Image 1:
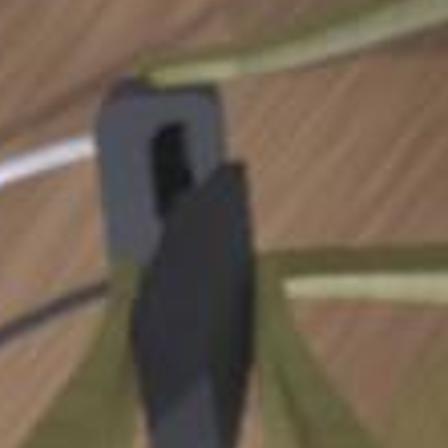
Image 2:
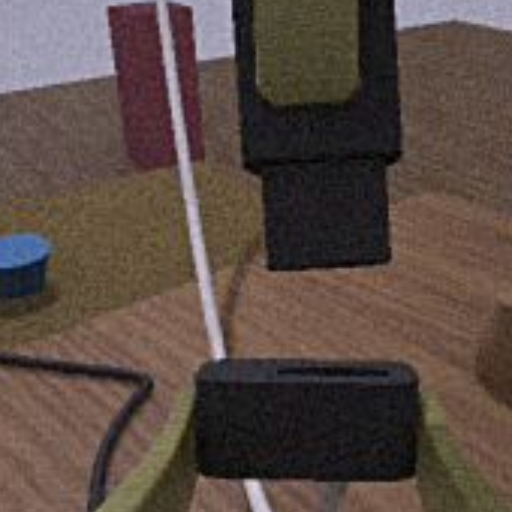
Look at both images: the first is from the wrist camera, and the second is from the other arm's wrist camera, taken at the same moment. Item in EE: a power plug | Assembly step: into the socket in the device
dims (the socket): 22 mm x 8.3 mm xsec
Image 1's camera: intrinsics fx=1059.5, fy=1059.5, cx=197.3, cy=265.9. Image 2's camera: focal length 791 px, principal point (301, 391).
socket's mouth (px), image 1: (172, 178)
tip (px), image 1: (230, 217)
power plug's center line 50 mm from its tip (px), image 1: (185, 378)
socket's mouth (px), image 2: (333, 371)
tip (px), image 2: (328, 267)
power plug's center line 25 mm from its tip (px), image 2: (319, 122)
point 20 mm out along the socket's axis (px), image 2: (334, 267)
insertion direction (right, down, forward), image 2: [-0.01, 0.98, 0.21]
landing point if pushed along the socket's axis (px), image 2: (327, 382)
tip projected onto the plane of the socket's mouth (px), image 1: (227, 180)
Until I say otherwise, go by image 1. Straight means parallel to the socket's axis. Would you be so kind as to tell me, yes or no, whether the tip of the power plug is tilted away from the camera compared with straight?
No
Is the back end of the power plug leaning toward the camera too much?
No
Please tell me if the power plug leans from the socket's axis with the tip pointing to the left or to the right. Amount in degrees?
right, 8°
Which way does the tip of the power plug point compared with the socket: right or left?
Right
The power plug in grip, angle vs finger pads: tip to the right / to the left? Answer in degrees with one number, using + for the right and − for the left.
9
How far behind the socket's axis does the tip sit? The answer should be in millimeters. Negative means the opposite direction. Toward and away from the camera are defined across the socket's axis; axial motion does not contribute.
0.4
